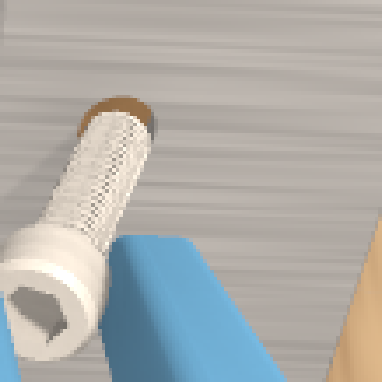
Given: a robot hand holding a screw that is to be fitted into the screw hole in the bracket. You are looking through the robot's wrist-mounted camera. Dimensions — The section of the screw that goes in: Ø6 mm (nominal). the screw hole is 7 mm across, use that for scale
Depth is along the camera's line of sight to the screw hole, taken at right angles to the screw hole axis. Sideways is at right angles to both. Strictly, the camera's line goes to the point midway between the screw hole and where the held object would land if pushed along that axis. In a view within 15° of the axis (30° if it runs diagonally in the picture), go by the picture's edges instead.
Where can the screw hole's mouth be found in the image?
(117, 130)
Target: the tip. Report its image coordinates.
(117, 139)
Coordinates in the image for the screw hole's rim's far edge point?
(128, 161)
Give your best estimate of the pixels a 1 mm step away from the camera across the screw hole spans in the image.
9.5
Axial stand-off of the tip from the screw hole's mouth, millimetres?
2.2 mm
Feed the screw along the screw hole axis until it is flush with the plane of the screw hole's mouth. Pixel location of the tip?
(112, 127)
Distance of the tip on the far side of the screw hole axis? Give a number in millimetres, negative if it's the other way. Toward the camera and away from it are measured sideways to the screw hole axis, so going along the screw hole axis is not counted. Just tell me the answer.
-0.5
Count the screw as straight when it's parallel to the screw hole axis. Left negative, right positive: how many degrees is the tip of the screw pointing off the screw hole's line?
20.8°
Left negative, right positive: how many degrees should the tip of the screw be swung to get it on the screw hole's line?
-20.8°
